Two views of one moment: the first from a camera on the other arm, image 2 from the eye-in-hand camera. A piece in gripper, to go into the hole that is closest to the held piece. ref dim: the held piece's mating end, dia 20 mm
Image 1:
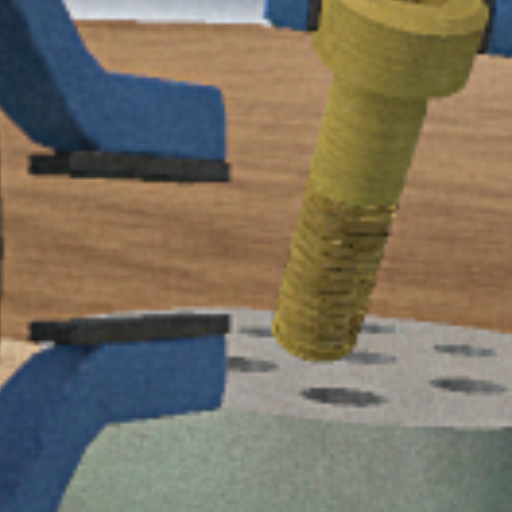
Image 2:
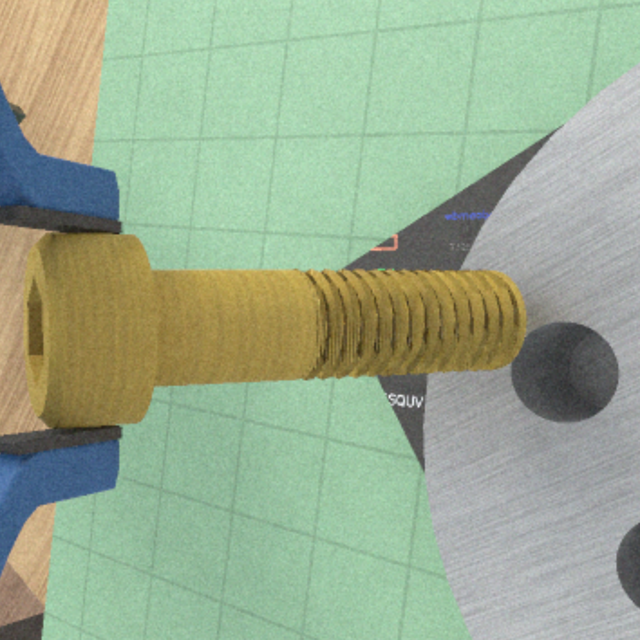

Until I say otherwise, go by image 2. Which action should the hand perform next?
Swing the piece's tail end 33.4° right, pivoting on its tip. Move the piece 8.8 mm right and 10.2 mm down in the image. Then guide it straight in.
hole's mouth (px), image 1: [343, 396]
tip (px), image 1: [313, 334]
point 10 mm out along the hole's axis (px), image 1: [347, 354]
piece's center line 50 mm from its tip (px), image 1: [364, 151]
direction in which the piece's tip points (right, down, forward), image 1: [-0.22, 0.77, 0.59]
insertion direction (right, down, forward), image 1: [-0.08, 0.99, 0.08]
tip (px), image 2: [493, 320]
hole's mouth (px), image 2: [562, 372]
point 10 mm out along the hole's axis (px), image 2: [549, 373]
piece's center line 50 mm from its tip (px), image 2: [255, 325]
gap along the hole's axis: 15.7 mm
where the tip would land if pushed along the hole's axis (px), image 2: [517, 322]
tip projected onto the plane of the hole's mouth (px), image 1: [307, 403]
